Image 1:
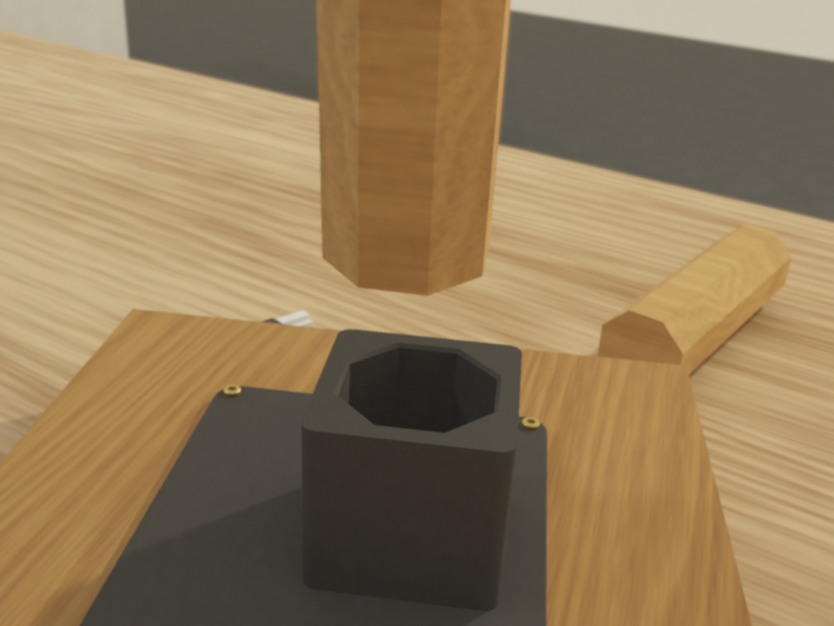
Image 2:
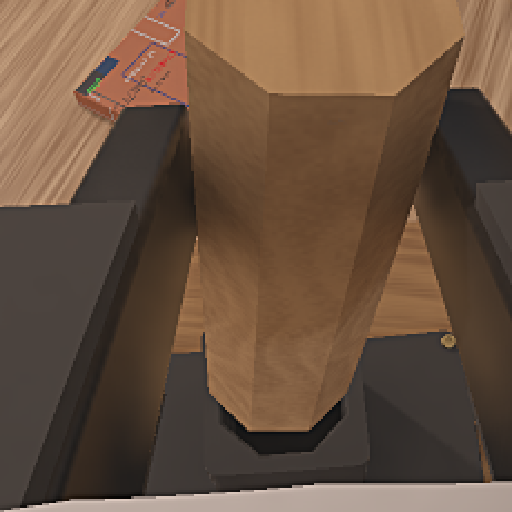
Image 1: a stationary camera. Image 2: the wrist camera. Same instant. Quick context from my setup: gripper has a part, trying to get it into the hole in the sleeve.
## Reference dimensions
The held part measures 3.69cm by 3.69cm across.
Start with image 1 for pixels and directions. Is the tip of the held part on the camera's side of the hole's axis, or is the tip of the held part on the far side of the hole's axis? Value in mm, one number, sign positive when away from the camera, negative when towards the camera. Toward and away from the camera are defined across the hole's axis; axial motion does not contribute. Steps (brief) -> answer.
Image 1: tip at (407, 250), hole at (419, 384)
Image 2: tip at (277, 366), hole at (282, 394)
Let g be the gap along the axis, d the offset away from image 1's camera, and s the offset to the right in image 1
s ≈ -4.7 mm
In image 1 it looks 30.8 mm out along the axis: 0.85 g + 0.52 d + 0.01 s = 30.8
In image 2 it looks -0.1 mm across the axis (right is positive): -1.0 d - 0.01 s = -0.1
Solving: g = 36.2 mm, d = 0.1 mm
=> 0.1
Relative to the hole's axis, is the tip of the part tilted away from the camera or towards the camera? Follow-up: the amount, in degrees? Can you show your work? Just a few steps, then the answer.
If it were straight, the part would be seen about 66° from end-on
It's seen about 60° from end-on
Its top leans 66 - 60 = 6° towards the camera, so its tip points away from the camera
=> 6° away
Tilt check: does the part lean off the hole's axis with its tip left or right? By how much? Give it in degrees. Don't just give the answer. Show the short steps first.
Tip at (407, 250)
50 mm back along its center line: (414, 38)
If it were straight, that would be at (418, 31)
The difference has a component of 2.8 px left
At about 4.83 px/mm, that's 2.8 / 4.83 = 0.6 mm
Its top leans asin(0.6 / 50) = 1° that way, so its tip points right
=> 1° right
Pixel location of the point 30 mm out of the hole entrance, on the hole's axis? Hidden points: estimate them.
(425, 275)
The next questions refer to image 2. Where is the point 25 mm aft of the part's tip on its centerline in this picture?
(282, 328)
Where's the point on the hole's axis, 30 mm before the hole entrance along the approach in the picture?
(277, 359)
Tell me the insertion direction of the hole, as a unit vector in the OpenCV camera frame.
[0.10, 0.59, 0.80]
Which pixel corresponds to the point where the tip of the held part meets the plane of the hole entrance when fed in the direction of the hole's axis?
(284, 408)
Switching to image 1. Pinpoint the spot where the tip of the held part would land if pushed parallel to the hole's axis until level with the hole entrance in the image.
(400, 382)
